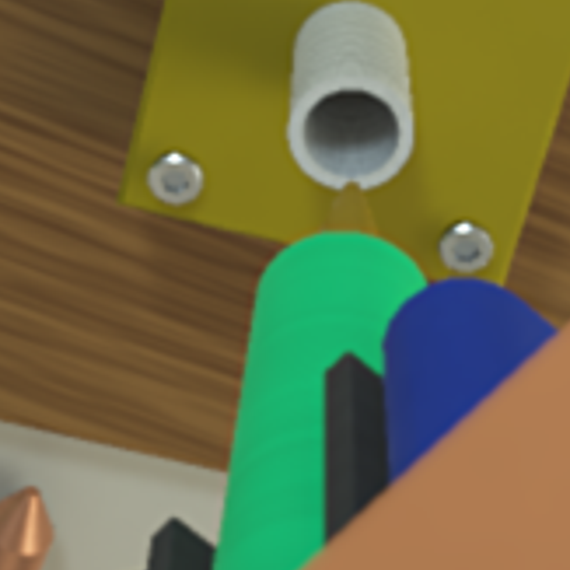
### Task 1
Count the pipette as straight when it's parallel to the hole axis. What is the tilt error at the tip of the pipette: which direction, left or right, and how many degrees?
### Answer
Right, 2°
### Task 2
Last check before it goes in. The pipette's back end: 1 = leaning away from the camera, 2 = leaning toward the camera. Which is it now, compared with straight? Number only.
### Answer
1
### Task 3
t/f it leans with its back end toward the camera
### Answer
false
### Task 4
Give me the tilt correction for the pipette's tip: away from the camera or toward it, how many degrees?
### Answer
Away from the camera, 2°
